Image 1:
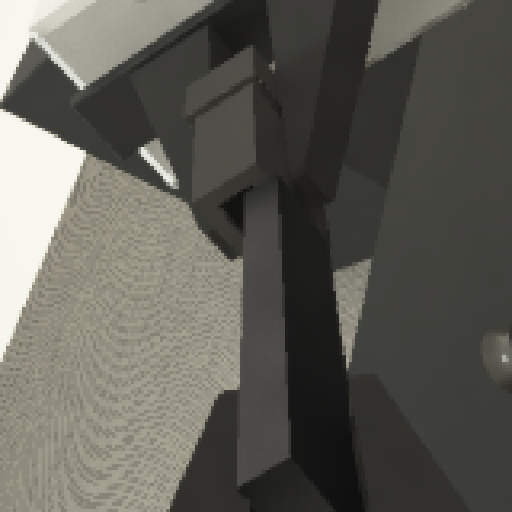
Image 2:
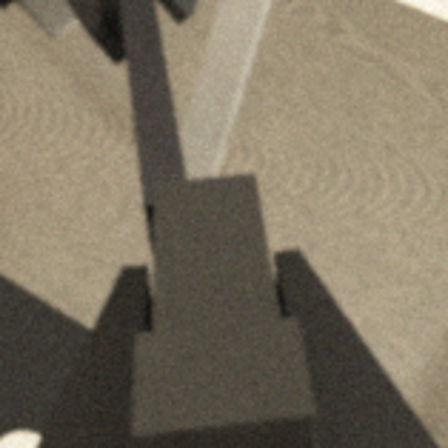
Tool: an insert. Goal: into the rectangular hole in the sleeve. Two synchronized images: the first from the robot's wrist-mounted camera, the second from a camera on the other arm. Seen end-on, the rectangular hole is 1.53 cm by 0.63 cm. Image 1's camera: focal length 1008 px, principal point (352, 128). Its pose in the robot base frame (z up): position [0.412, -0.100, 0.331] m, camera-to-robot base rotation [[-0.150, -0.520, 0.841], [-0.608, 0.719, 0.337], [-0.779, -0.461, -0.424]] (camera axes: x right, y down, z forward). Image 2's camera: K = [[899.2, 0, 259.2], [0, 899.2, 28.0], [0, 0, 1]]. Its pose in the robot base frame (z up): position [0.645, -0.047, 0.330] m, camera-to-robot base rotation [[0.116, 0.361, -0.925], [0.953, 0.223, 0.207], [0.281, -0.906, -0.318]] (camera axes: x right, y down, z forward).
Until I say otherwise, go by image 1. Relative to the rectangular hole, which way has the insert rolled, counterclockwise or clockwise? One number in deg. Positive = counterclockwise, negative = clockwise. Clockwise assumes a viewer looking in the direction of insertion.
-2
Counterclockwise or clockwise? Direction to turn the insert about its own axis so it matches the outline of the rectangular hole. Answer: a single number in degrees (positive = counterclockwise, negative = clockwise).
2
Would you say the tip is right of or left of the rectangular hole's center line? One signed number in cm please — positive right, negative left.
0.4
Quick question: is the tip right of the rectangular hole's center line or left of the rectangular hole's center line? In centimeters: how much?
0.4 cm right
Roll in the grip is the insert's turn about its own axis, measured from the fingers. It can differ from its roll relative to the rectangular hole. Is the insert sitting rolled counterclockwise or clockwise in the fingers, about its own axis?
counterclockwise
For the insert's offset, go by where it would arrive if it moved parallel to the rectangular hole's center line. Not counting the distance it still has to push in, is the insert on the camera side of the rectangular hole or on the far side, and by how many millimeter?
On the camera side, 3 mm.
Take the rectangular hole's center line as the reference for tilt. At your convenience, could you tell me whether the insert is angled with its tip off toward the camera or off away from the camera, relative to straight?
Away
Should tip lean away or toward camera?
toward
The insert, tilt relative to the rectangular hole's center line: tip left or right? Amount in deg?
1° right
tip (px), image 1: (287, 218)
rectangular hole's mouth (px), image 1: (263, 227)
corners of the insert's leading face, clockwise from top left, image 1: (245, 193), (277, 173), (328, 243), (297, 263)
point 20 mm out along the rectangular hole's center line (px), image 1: (267, 306)
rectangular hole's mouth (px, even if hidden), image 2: (210, 247)
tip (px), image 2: (173, 242)
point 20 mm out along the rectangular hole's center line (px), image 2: (203, 164)
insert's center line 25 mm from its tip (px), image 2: (155, 123)
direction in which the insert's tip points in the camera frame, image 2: [0.19, 0.54, -0.82]
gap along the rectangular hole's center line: 0.2 cm
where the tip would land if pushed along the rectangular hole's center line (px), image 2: (173, 250)
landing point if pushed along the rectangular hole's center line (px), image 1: (286, 212)
